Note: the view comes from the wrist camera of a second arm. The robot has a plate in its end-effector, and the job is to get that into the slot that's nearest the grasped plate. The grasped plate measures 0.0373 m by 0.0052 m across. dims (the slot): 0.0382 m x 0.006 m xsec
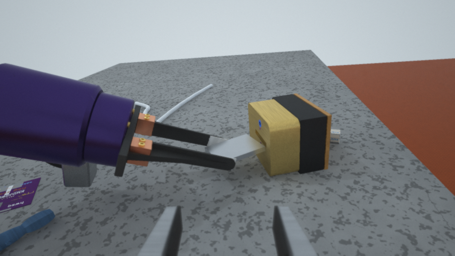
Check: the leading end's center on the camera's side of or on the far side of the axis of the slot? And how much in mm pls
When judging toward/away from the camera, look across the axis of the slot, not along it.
Unclear from this view: somewhere between 9.0 mm to the camera's side and 9.0 mm to the far side. I'd look again from closer, or from another side.
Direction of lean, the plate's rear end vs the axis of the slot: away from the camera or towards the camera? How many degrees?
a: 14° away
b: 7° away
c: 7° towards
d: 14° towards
d
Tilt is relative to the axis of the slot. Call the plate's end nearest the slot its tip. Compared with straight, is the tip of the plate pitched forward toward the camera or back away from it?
The tip is pitched back away from the camera.
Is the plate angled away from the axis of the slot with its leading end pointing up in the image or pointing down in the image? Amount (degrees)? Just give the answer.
8° up
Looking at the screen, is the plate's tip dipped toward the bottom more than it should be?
No
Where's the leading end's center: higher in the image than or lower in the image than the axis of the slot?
lower
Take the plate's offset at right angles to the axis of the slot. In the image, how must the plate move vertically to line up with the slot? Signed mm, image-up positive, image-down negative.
+3.3 mm
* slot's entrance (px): (260, 137)
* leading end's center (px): (255, 141)
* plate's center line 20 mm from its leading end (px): (239, 147)
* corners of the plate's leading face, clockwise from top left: (246, 133), (265, 146), (265, 150), (246, 137)
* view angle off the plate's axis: 63°
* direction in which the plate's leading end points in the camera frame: [0.88, -0.27, 0.38]
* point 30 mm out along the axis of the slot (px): (233, 142)
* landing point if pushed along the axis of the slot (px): (260, 141)
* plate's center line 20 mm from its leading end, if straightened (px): (237, 145)
